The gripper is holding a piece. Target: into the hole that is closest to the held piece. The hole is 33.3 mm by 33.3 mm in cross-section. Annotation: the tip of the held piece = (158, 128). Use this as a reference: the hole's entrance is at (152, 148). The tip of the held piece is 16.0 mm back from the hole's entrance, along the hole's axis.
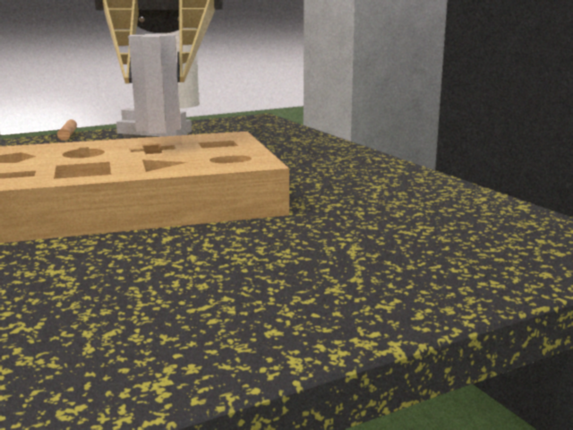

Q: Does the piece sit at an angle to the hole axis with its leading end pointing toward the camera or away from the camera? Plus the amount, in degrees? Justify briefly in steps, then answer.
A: If it were straight, the piece would be seen about 79° from end-on
It's seen about 79° from end-on
Its top leans 79 - 79 = 0°
=> 0°
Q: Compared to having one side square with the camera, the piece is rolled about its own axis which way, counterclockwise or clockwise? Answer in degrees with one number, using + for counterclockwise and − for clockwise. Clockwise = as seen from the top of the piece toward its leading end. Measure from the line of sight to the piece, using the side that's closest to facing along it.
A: -4
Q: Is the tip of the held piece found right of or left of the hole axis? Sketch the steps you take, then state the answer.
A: Leading end at (158, 128), hole at (152, 148)
Gap along the axis ≈ 16.0 mm
Pushed straight in, it lands at (160, 149)
Its miss has a component of 7.5 px right
Scale that way ≈ 1.31 px/mm
Offset = 7.5 / 1.31 = 5.7 mm
=> Right
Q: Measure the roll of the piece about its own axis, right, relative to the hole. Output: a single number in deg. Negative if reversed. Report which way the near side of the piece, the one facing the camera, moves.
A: -9
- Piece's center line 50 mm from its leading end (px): (154, 62)
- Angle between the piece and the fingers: 64°
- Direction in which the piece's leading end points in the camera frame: [0.00, 0.95, 0.32]
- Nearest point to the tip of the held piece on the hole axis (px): (151, 128)
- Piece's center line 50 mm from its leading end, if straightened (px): (154, 62)
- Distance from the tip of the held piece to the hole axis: 7.0 mm
